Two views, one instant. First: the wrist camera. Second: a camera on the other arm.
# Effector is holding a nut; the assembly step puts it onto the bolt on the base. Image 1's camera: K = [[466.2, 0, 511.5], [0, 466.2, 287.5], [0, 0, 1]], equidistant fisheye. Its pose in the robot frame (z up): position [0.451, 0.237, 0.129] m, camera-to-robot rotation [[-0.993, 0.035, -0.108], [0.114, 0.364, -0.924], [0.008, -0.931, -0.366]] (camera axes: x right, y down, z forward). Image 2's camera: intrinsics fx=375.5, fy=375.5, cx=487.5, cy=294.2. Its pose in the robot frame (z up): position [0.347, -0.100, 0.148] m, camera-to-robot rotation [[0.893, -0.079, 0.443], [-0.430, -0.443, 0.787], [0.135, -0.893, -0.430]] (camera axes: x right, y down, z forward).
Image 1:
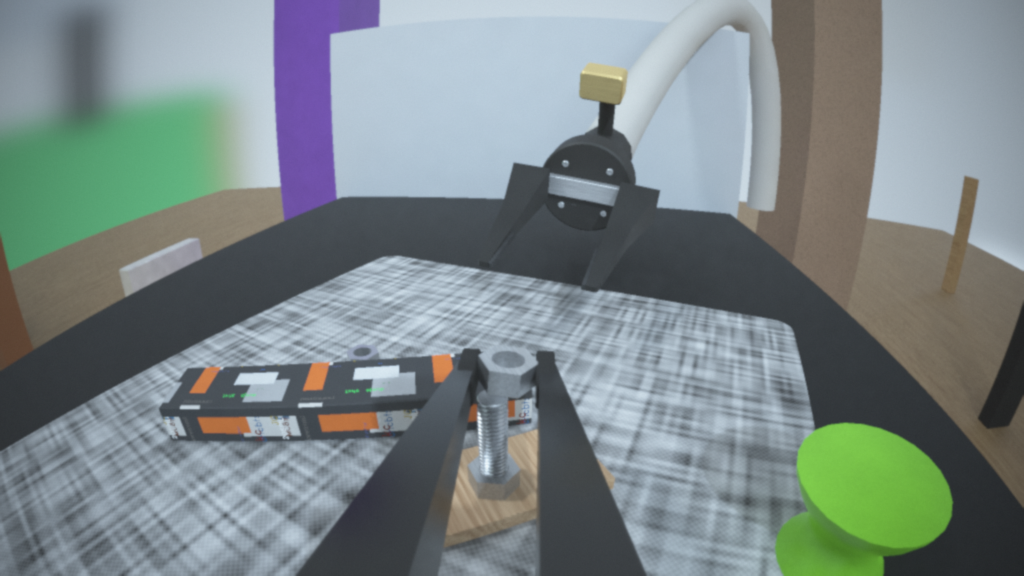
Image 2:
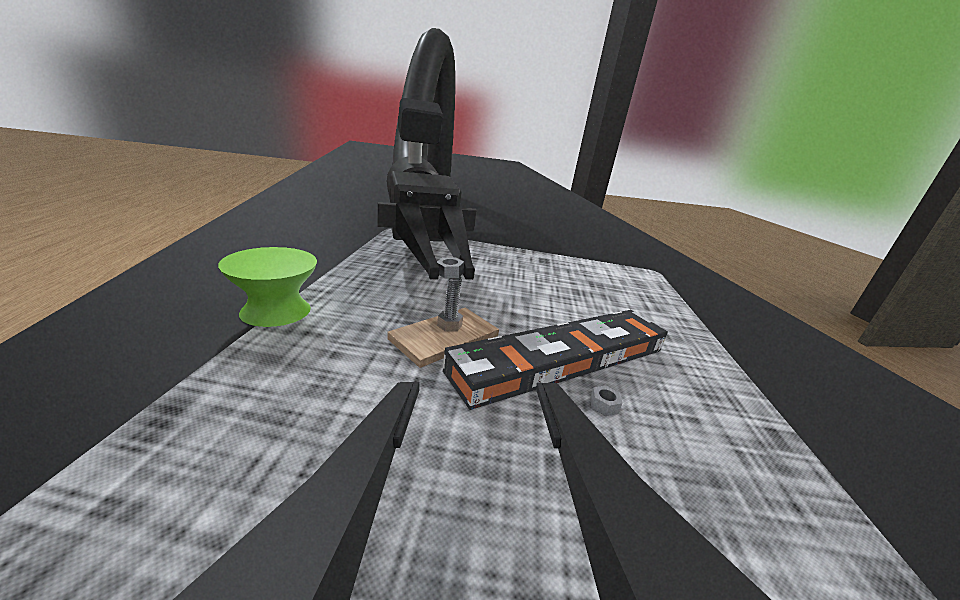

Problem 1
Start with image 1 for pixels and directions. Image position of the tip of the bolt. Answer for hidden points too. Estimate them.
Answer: [492, 396]
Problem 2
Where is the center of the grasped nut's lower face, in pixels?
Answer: [506, 382]
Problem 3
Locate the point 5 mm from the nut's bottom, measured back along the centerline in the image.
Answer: [507, 369]
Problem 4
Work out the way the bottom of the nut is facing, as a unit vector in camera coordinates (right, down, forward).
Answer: [-0.09, 0.93, 0.37]
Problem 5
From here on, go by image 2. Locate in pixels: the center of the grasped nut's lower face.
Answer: [450, 273]
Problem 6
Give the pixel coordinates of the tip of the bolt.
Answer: [454, 277]
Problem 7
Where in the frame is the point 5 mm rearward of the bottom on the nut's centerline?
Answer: [450, 266]
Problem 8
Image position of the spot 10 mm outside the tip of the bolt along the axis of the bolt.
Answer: [456, 263]
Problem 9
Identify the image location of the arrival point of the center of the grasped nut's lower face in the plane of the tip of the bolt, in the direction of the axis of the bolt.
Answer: [449, 278]
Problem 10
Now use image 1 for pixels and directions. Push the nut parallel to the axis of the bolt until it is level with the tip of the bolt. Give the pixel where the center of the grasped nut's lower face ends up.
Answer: [506, 392]
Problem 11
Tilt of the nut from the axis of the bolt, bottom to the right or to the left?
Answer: Left
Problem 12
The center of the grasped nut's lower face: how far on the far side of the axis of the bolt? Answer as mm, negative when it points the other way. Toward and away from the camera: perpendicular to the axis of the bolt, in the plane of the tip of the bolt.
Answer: 2.3
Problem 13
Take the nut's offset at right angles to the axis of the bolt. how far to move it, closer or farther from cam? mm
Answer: closer, 2.3 mm
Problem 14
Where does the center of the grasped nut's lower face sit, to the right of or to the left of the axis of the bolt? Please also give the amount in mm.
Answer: 4.3 mm right
